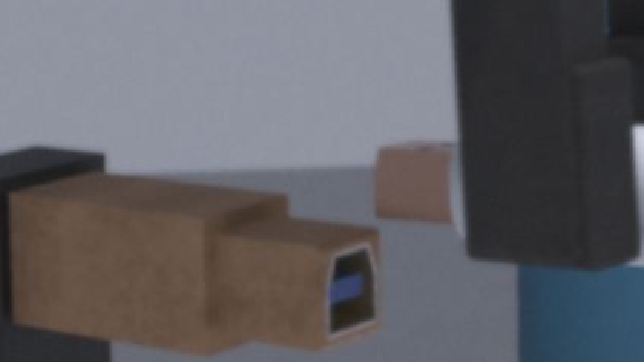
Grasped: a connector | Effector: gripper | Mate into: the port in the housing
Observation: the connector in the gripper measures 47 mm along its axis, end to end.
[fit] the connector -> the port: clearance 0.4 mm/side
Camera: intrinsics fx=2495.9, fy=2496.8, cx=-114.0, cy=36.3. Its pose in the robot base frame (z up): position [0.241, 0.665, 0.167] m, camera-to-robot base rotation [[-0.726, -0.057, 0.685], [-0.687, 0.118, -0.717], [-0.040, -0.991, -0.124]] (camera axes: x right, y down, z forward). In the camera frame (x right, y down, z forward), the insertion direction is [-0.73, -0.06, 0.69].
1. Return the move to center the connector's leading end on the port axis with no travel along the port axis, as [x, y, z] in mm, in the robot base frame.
[0.0, 7.8, -10.6]
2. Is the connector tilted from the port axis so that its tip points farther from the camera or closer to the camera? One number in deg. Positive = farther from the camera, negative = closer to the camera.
9
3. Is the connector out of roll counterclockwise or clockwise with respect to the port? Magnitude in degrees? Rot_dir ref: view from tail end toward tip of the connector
0 degrees
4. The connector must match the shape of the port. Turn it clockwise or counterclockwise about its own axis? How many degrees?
0 degrees
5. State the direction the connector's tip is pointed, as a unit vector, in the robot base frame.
[0.99, -0.14, -0.06]
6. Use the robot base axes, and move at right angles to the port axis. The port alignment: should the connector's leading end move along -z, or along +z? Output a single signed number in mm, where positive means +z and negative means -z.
-10.6
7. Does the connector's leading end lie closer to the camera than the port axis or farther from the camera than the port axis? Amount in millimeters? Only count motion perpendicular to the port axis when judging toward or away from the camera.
farther, 5.0 mm
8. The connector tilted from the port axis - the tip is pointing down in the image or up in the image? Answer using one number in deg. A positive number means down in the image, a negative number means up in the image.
1
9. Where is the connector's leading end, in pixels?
(396, 177)
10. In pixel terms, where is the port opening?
(351, 289)
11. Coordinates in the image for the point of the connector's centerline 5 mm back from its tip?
(434, 180)
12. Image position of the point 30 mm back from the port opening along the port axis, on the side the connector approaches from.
(618, 329)
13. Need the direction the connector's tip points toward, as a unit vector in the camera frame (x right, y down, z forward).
[-0.62, -0.01, 0.79]
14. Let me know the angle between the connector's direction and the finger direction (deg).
90 degrees
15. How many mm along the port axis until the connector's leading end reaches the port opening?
0.7 mm
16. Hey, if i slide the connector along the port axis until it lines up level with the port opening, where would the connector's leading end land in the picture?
(390, 177)
